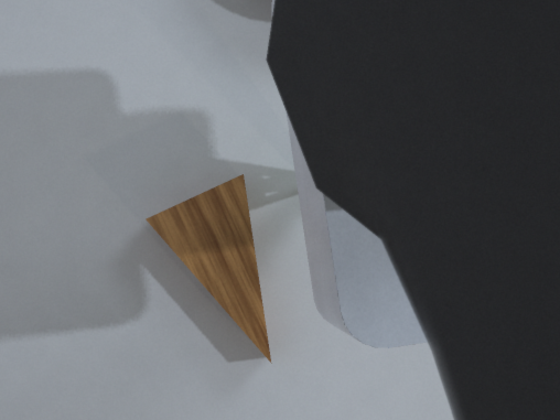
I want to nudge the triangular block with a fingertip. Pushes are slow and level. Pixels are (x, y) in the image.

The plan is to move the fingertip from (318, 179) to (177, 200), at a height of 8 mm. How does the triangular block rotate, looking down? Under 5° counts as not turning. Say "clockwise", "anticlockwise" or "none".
anticlockwise

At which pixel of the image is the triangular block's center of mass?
(220, 252)

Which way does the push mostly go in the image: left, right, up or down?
left
